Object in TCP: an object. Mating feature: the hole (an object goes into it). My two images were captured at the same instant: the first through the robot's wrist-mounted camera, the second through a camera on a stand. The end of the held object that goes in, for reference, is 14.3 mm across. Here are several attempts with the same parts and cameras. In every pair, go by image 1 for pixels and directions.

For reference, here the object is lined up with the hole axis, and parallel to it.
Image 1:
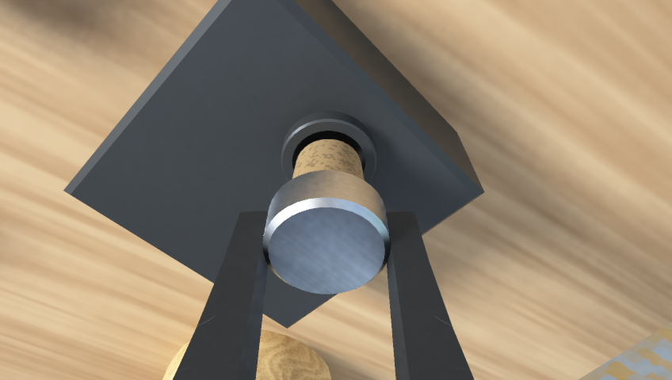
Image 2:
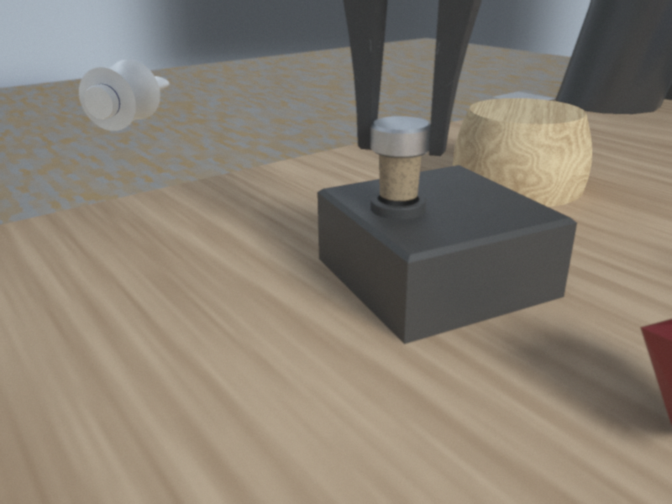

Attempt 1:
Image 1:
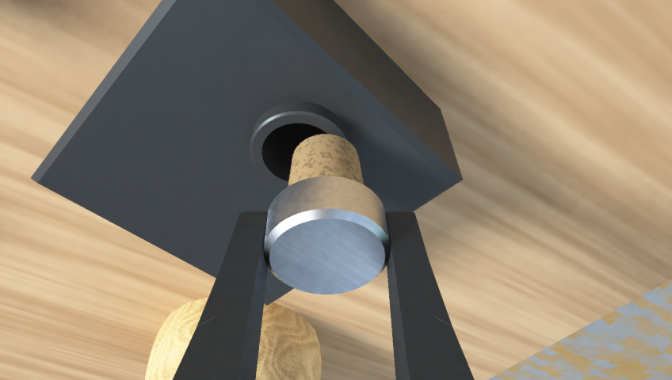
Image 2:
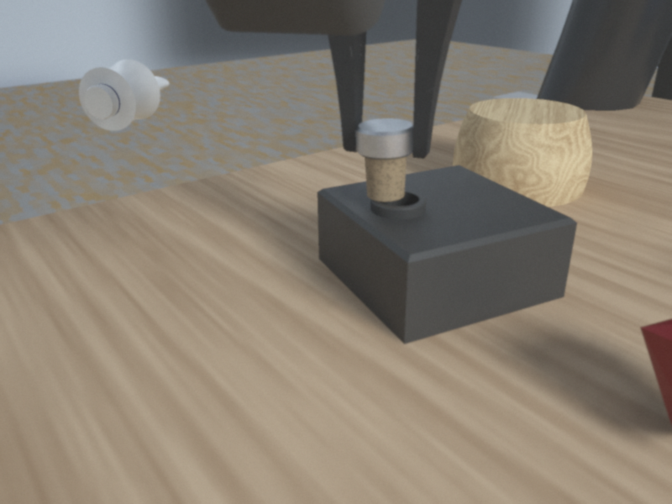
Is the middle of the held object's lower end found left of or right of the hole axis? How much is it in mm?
5 mm right
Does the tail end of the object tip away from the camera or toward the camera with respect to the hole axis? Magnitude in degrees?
1° toward
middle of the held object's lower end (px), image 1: (325, 161)
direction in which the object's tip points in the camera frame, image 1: [-0.03, -0.66, 0.75]

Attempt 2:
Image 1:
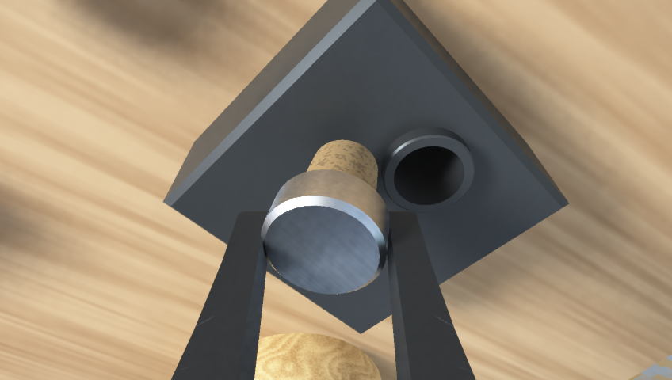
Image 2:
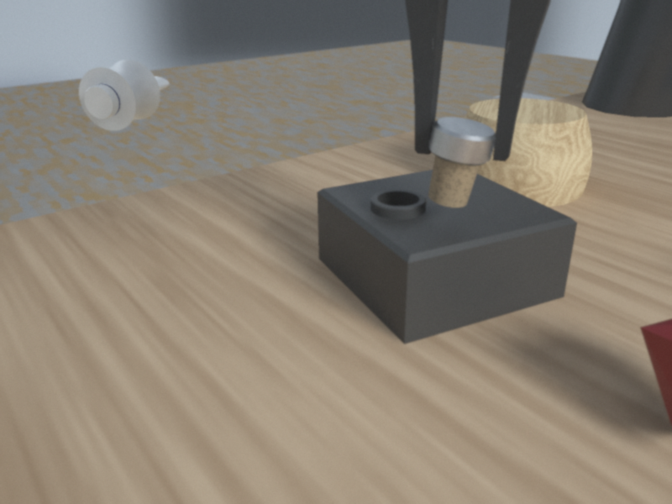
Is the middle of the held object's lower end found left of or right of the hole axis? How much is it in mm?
16 mm left
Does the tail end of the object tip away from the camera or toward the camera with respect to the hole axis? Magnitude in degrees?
2° toward
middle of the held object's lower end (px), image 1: (344, 169)
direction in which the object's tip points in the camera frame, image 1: [0.16, -0.55, 0.82]

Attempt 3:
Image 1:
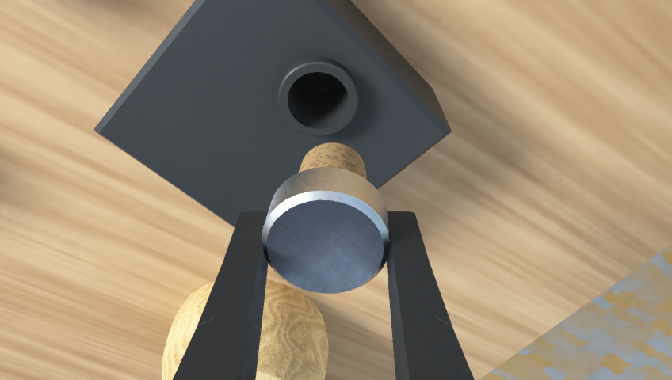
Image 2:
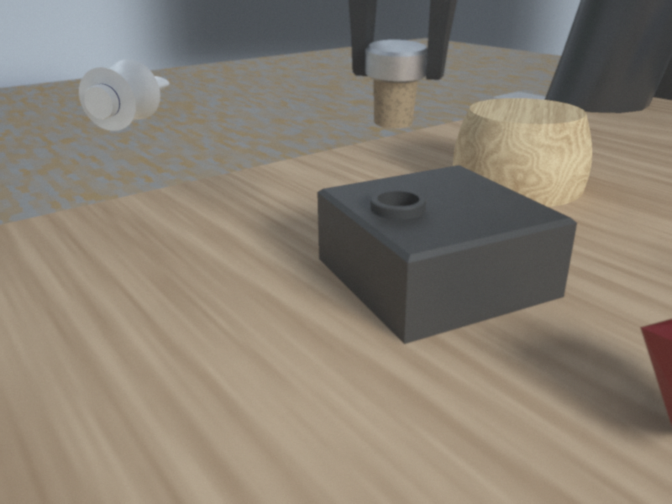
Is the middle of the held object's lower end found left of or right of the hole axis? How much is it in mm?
4 mm right
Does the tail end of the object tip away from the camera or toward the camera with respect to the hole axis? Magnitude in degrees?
4° toward
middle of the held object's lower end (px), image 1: (333, 172)
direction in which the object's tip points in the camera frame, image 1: [0.04, -0.51, 0.86]

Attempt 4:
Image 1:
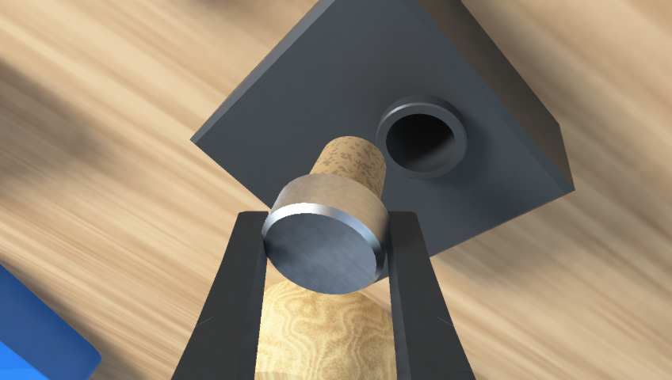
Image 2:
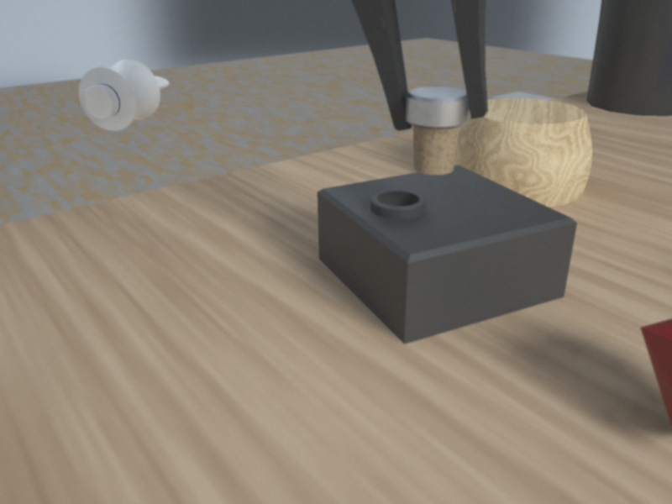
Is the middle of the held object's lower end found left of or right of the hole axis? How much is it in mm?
12 mm left
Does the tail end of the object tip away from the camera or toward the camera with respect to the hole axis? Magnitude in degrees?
0°
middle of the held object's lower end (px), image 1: (353, 164)
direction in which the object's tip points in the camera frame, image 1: [0.24, -0.61, 0.75]
